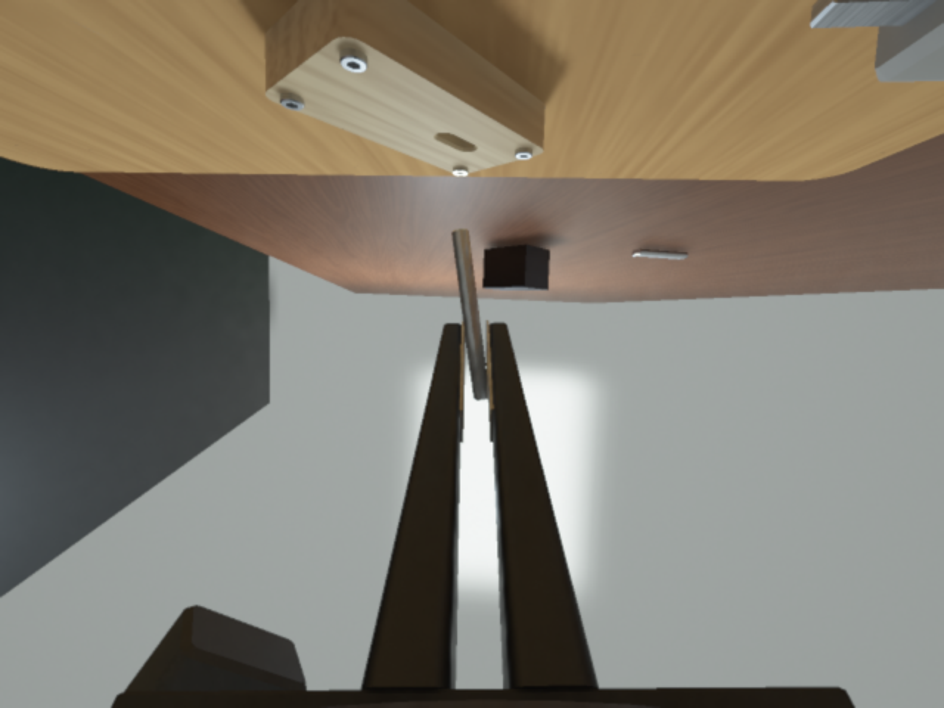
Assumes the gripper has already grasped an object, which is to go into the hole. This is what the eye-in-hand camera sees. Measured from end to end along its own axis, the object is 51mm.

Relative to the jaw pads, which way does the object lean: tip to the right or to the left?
Left

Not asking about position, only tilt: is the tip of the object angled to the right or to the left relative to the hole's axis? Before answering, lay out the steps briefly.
Tip at (460, 233)
50 mm back along its center line: (480, 392)
If it were straight, that would be at (455, 393)
The difference has a component of 25.6 px to the right
At about 3.14 px/mm, that's 25.6 / 3.14 = 8.2 mm
Its rear end leans asin(8.2 / 50) = 9° that way, so its tip points to the left
Final answer: Left

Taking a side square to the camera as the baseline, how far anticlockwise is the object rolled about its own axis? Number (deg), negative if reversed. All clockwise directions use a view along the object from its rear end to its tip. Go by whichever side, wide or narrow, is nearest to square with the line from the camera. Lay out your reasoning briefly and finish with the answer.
Across its tip, its midline runs from (453, 234) to (467, 232)
Square to the camera, that would run from (453, 234) to (467, 232)
So it's rolled about 0°
Final answer: 0

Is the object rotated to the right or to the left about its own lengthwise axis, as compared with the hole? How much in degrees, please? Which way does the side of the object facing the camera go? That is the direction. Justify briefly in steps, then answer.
Across its tip, its midline runs from (453, 234) to (467, 232)
Matched to the hole, that would run from (455, 234) to (465, 231)
So it's rolled about 41° to the right
Final answer: Right, 41 deg

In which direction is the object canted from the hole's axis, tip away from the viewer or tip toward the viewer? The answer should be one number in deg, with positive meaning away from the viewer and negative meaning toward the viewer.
1

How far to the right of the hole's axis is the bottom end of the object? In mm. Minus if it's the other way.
2.1

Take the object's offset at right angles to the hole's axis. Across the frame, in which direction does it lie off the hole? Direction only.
right

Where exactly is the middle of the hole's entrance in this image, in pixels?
(456, 142)

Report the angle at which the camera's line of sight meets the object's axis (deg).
79 deg

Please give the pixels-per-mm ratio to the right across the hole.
3.3

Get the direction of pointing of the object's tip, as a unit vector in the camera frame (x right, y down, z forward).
[-0.13, -0.99, -0.08]

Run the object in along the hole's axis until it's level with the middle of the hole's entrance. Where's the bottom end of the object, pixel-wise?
(463, 141)

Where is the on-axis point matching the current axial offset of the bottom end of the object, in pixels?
(453, 233)
